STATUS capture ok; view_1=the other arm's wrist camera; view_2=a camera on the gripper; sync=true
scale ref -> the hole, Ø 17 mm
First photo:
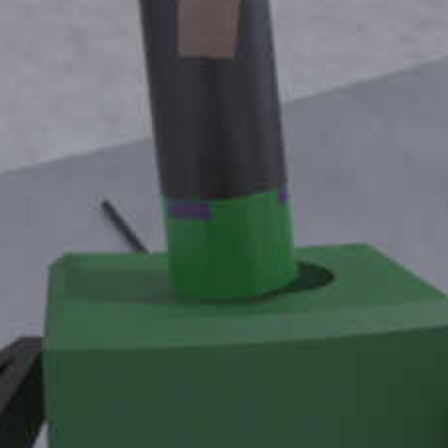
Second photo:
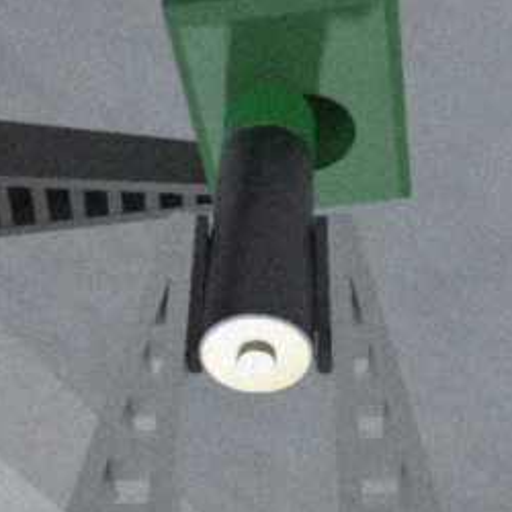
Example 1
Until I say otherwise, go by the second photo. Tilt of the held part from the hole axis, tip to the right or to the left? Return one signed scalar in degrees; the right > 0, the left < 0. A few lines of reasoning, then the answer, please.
Tip at (269, 120)
50 mm back along its center line: (256, 356)
If it were straight, that would be at (275, 384)
The difference has a component of 17.2 px to the left
At about 8.13 px/mm, that's 17.2 / 8.13 = 2.1 mm
Its tail end leans asin(2.1 / 50) = 2° that way, so its tip points to the right
Answer: 2
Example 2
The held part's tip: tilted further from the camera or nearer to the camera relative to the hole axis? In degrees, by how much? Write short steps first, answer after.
If it were straight, the held part would be seen about 41° from end-on
It's seen about 35° from end-on
Its tail end leans 41 - 35 = 6° nearer to the camera, so its tip points further from the camera
Answer: 6° further
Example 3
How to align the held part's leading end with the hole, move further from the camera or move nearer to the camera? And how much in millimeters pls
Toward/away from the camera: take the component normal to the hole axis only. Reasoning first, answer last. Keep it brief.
The second photo: tip at (269, 120), hole at (303, 134)
The first photo: tip at (234, 281), hole at (264, 276)
Let g be the gap along the axis, d the offset away from the second photo's camera, and s the offset to the right in the second photo
s ≈ -5.5 mm
In the second photo it looks -2.5 mm out along the axis: 0.67 g + 0.75 d + 0.02 s = -2.5
In the first photo it looks -0.6 mm out along the axis: 0.97 g + 0.03 d + 0.25 s = -0.6
Solving: g = 0.9 mm, d = -4.0 mm
Answer: 4.0 mm further
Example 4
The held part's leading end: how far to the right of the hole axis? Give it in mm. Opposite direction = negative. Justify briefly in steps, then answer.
Tip at (269, 120), hole at (303, 134)
Gap along the axis ≈ 0.9 mm
Pushed straight in, it lands at (269, 116)
Its miss has a component of 34.1 px to the left
Scale that way ≈ 6.25 px/mm
Offset = 34.1 / 6.25 = 5.5 mm
Answer: -5.5
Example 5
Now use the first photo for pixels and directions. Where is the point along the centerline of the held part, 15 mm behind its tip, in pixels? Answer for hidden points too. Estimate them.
(220, 152)
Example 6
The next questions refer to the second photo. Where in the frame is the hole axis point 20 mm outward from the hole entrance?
(309, 224)
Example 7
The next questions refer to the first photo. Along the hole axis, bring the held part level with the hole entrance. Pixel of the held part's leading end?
(234, 288)
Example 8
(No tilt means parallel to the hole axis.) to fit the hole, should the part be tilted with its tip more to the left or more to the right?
left
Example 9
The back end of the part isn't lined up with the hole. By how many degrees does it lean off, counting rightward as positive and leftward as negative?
-6°
